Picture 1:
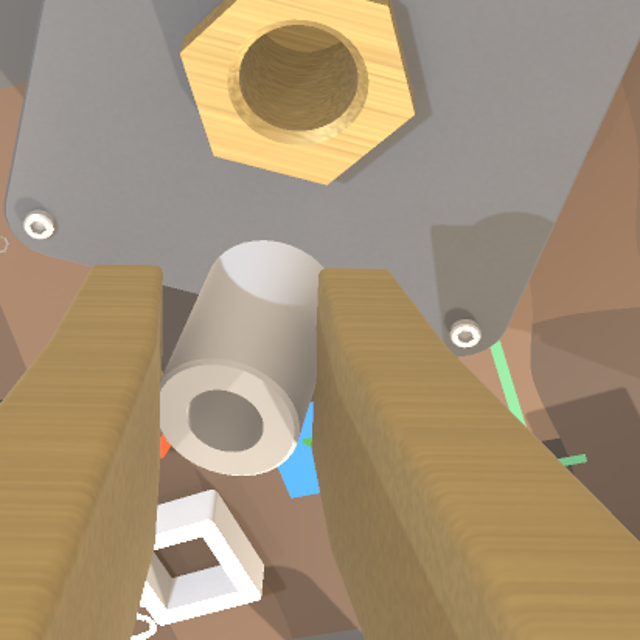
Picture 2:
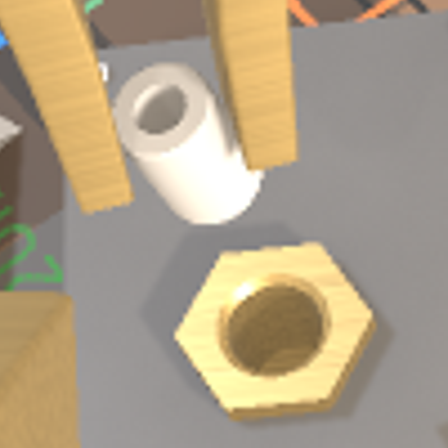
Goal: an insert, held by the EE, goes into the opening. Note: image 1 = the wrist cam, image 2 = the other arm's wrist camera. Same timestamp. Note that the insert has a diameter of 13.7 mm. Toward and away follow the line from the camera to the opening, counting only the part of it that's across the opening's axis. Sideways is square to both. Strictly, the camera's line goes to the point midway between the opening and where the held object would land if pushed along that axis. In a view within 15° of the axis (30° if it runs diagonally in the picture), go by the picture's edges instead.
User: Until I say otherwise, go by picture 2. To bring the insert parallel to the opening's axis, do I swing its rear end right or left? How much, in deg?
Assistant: 8.7 degrees right
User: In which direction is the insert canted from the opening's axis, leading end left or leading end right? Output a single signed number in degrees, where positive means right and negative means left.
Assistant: 8.7
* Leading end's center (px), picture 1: (272, 297)
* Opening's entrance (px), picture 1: (297, 84)
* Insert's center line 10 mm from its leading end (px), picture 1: (249, 356)
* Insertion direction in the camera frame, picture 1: [0.12, -0.57, 0.81]
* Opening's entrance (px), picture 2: (273, 325)
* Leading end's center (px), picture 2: (213, 178)
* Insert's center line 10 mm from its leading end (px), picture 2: (187, 144)
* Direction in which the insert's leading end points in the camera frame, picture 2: [0.23, 0.39, 0.89]
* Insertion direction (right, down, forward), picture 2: [0.08, 0.43, 0.90]
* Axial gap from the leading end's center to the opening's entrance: 46 mm
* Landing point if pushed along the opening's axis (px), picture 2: (272, 325)
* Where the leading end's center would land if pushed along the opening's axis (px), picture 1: (296, 84)
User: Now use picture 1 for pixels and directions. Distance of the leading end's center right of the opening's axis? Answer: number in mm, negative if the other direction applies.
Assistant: 0
